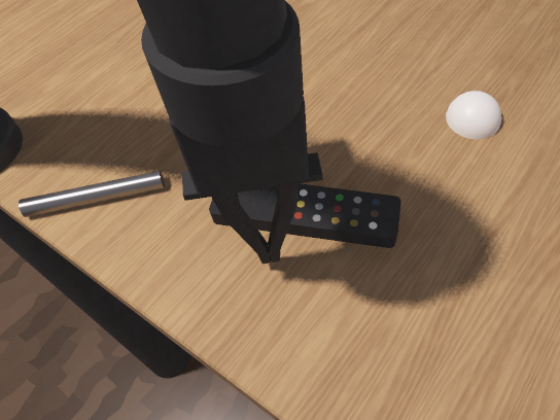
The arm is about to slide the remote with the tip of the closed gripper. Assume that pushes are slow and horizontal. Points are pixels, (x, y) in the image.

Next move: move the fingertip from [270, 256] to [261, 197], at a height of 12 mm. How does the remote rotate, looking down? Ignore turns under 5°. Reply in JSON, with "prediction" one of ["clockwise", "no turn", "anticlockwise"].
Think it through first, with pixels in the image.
In the image, it goes mostly up.
The center of mass is at [305, 210].
The push's line passes left of the center of mass.
Pushing up, left of the center of mass, turns it clockwise.
Answer: {"prediction": "clockwise"}
